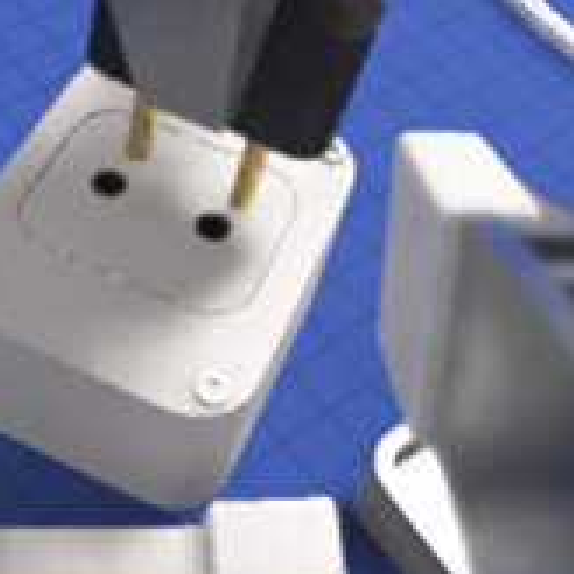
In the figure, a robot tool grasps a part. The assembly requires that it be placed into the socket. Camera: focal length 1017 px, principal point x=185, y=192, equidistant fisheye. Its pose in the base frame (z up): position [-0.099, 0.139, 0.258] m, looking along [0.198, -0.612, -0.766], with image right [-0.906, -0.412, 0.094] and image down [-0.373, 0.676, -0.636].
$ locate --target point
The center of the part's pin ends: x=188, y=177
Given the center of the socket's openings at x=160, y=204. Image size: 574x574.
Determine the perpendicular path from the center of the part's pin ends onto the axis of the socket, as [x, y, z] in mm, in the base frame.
[2.2, 5.5, 0.0]

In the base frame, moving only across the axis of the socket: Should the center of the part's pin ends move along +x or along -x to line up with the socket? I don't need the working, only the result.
+x

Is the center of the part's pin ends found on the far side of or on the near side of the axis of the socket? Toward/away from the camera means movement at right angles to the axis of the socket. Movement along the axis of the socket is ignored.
far side

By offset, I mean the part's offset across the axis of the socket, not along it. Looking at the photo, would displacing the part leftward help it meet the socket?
Yes

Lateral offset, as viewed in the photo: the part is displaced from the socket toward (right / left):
Right

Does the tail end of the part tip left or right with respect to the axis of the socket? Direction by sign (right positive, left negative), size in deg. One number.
5

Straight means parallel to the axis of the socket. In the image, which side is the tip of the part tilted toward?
Left

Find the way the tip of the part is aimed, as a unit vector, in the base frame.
[0.06, 0.06, -1.00]
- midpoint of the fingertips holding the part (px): x=213, y=72
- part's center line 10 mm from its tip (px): x=199, y=135
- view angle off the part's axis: 43°
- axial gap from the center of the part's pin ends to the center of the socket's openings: 2.5 mm
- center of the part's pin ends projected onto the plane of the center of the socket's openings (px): x=186, y=186
